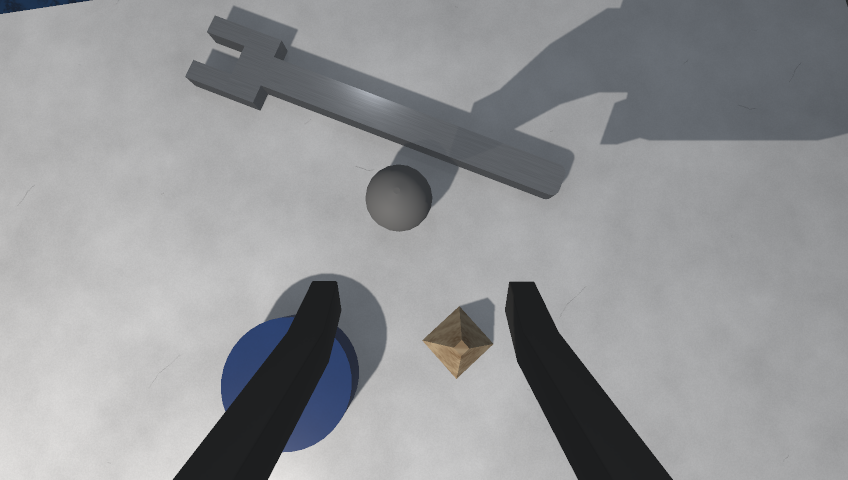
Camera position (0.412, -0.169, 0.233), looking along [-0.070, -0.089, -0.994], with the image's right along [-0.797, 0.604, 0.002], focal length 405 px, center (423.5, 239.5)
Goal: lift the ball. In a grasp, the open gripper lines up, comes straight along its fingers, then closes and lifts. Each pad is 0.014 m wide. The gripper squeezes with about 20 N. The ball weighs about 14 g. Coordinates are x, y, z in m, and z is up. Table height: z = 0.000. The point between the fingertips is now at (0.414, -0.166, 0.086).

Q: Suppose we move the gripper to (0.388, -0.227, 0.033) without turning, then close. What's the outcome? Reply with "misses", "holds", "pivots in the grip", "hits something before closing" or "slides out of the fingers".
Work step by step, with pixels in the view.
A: Open fingertips: (331, 165) and (450, 165)
Their height above the table: 0.033 m
Way in: clear.
The fingers overlap it by 0.009 m from their tips.
They meet a corner or a slope.
That's too steep for friction to hold.
Answer: slides out of the fingers

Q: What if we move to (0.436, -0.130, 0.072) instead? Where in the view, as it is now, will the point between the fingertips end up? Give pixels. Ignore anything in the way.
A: (435, 406)

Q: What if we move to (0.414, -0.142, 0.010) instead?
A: (449, 327)

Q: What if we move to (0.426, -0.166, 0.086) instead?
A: (397, 316)

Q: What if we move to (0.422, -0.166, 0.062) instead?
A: (407, 307)

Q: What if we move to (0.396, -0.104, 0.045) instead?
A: (537, 380)

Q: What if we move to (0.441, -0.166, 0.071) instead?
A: (368, 337)

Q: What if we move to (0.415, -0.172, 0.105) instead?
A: (410, 285)
